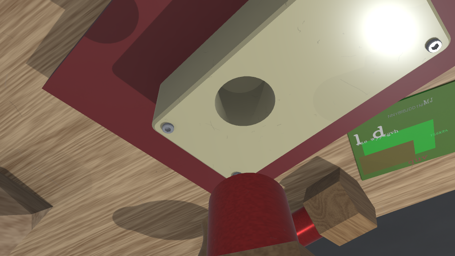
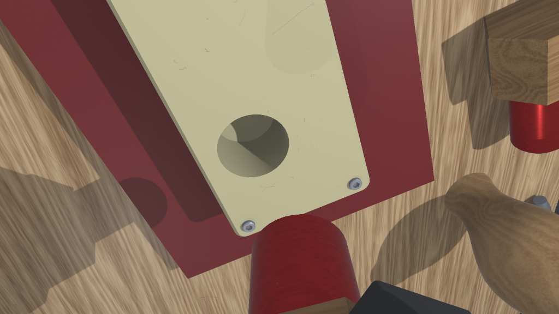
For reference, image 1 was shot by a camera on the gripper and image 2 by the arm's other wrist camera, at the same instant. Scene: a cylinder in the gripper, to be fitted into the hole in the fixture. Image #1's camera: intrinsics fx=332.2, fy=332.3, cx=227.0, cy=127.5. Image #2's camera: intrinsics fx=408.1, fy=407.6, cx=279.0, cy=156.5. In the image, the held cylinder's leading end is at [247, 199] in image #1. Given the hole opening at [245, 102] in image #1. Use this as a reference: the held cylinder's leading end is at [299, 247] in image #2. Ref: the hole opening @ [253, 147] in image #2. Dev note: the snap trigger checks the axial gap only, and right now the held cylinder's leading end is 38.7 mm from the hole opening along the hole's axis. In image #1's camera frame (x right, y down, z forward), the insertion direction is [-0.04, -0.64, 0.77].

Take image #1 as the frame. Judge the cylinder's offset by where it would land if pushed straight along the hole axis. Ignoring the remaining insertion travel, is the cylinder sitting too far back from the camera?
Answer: Yes.
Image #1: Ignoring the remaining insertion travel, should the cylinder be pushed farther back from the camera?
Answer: No.
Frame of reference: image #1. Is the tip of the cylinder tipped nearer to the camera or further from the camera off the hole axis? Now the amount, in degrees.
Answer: further, 11°
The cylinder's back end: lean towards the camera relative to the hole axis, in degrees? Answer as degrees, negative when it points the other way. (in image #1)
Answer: 11
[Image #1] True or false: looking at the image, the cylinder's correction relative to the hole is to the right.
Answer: True
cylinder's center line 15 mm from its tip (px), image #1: [252, 241]
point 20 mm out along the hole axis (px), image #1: [250, 139]
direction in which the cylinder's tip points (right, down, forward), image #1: [-0.02, -0.47, 0.88]
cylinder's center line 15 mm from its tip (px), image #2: [304, 298]
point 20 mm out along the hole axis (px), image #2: [265, 186]
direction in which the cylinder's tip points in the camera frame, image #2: [-0.02, -0.47, 0.88]
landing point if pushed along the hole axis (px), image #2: [267, 158]
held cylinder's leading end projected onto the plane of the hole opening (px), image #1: [238, 115]
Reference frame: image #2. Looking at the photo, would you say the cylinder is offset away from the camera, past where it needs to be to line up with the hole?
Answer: Yes
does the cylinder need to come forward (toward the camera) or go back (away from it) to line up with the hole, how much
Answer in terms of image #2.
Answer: forward, 5.5 mm
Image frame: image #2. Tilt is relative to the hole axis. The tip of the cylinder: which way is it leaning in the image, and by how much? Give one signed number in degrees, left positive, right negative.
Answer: -9°
